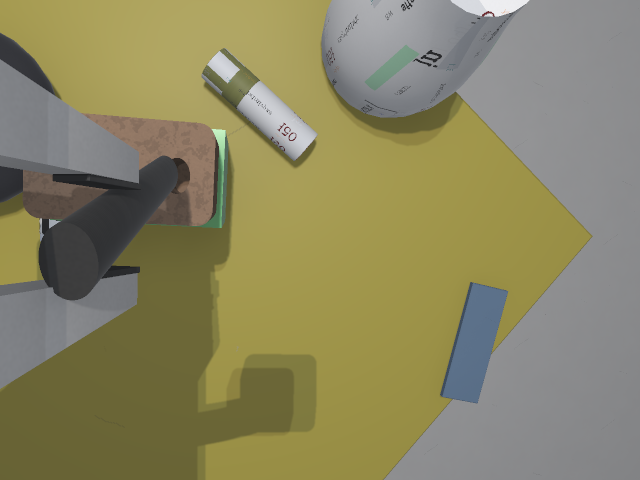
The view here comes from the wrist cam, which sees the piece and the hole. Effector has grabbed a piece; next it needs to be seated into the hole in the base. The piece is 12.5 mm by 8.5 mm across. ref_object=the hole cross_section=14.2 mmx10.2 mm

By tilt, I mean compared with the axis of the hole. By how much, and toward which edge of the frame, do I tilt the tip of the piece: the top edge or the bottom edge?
12° toward the bottom edge
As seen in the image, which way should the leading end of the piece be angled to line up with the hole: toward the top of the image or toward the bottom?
bottom
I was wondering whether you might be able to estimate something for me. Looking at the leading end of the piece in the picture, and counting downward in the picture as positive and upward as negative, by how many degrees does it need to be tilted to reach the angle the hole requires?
+12°
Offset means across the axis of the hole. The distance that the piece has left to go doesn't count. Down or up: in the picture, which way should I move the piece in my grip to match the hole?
up
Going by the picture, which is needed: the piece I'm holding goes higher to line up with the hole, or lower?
higher
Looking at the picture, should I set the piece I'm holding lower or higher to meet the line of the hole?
higher
